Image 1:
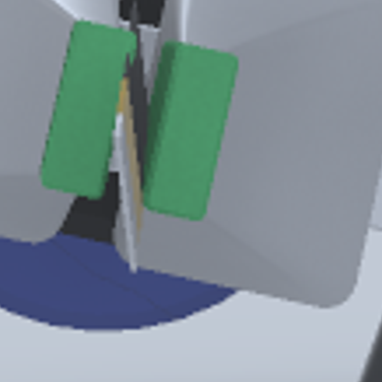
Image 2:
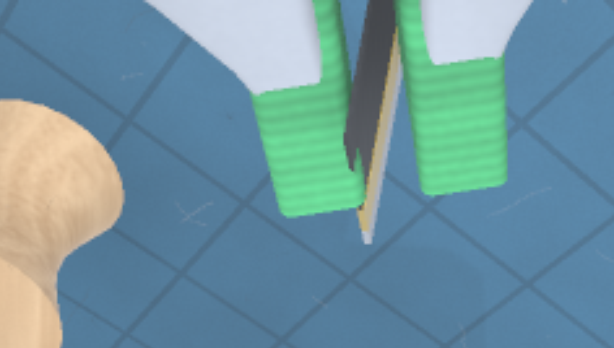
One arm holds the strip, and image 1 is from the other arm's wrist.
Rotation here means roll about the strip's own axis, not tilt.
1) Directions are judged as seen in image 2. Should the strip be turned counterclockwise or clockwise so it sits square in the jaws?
counterclockwise
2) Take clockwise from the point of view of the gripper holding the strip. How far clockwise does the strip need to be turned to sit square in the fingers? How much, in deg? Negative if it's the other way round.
-19
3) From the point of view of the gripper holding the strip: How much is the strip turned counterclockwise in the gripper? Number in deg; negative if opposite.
-19
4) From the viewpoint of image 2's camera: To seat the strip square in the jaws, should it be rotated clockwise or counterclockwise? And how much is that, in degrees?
19° counterclockwise
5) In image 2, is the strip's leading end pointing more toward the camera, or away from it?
away
